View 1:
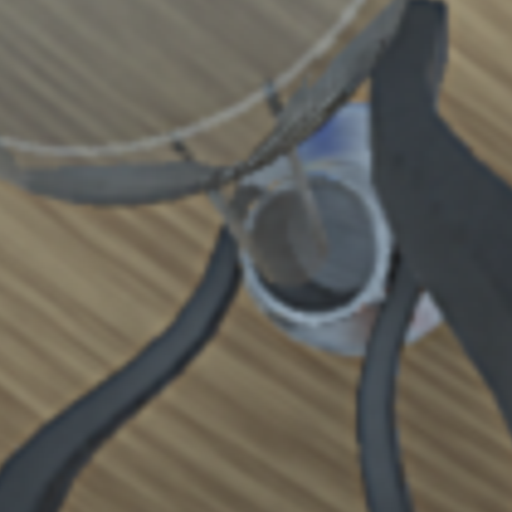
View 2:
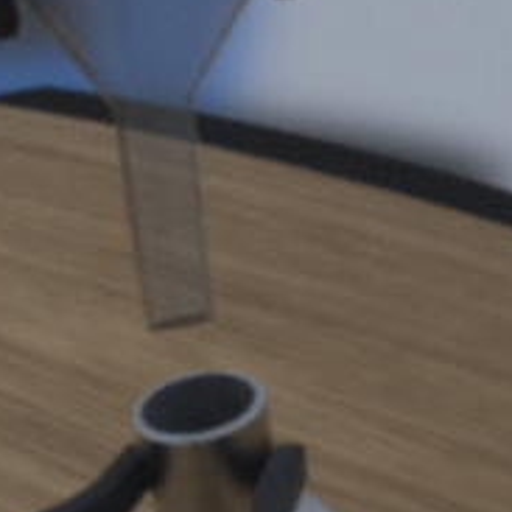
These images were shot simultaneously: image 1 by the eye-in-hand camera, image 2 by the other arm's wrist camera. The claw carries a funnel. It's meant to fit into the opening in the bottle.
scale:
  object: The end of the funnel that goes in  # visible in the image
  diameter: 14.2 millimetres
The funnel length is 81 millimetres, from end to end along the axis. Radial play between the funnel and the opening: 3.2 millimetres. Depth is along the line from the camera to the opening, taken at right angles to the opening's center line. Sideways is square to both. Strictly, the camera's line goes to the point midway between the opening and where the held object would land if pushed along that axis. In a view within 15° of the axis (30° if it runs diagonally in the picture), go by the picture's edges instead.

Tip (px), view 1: (290, 249)
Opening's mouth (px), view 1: (312, 249)
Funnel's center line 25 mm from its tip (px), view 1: (252, 172)
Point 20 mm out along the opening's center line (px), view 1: (283, 264)
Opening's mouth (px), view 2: (197, 402)
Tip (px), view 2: (181, 324)
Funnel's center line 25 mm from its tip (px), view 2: (161, 179)
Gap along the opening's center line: 14.2 mm
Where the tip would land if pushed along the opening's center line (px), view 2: (195, 398)
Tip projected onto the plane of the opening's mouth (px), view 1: (310, 240)

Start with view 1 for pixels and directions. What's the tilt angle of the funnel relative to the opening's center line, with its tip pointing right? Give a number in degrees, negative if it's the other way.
0

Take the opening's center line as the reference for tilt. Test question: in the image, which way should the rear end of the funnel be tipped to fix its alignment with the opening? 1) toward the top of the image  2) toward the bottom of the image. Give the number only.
2

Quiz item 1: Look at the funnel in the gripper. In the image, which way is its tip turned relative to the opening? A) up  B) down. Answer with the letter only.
B
